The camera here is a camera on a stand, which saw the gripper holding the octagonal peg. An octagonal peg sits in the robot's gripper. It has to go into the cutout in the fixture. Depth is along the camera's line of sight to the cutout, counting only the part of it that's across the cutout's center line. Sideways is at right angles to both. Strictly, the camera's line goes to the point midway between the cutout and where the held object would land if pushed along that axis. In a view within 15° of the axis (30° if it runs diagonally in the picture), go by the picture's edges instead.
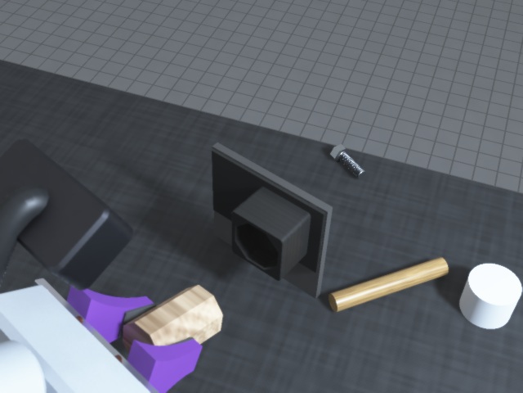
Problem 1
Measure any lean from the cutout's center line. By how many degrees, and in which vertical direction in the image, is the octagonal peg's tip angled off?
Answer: 10° down

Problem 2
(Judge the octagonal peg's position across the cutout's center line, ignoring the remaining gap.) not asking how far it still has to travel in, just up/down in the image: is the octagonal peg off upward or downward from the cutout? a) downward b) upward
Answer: a

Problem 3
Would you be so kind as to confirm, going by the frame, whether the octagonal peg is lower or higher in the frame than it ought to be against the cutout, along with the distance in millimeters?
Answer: Lower, 6 mm

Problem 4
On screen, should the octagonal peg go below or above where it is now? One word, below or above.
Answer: above

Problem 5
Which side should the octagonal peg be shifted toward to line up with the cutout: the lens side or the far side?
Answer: the lens side

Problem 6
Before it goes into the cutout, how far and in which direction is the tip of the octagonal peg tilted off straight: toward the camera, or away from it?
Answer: 10° away from the camera
